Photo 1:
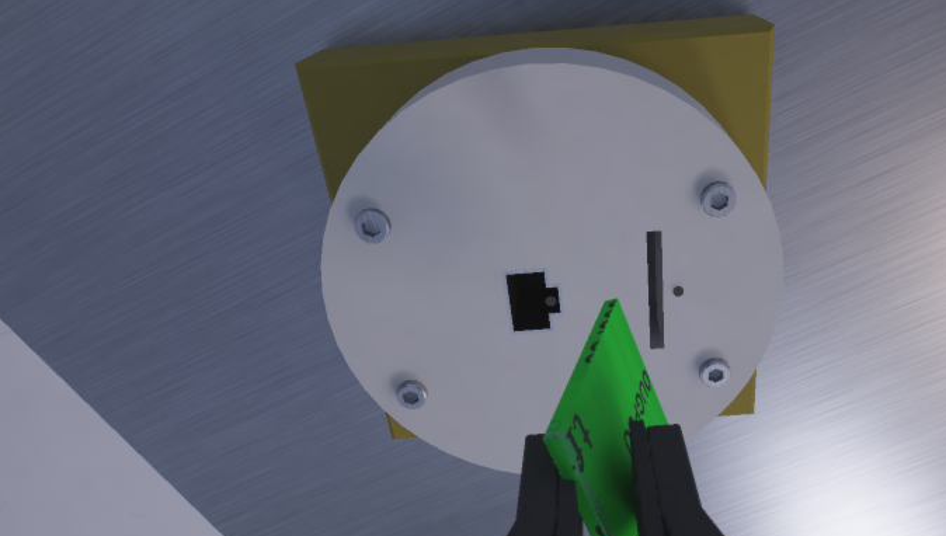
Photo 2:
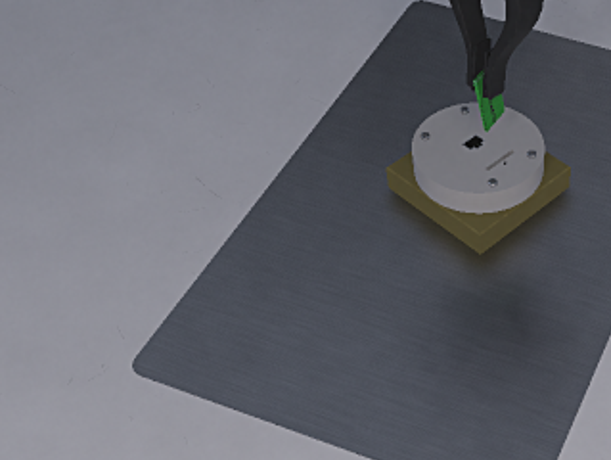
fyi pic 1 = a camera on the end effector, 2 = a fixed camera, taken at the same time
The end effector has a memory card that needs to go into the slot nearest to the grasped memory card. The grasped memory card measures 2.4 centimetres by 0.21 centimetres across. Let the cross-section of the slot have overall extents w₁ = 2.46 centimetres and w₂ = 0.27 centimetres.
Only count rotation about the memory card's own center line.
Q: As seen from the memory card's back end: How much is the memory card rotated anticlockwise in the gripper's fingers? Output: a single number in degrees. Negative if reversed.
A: 17

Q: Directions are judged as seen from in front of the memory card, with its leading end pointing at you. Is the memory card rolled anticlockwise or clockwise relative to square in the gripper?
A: Clockwise

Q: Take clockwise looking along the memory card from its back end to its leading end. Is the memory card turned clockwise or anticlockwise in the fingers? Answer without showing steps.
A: Anticlockwise

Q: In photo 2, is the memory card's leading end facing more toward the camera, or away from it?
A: Away
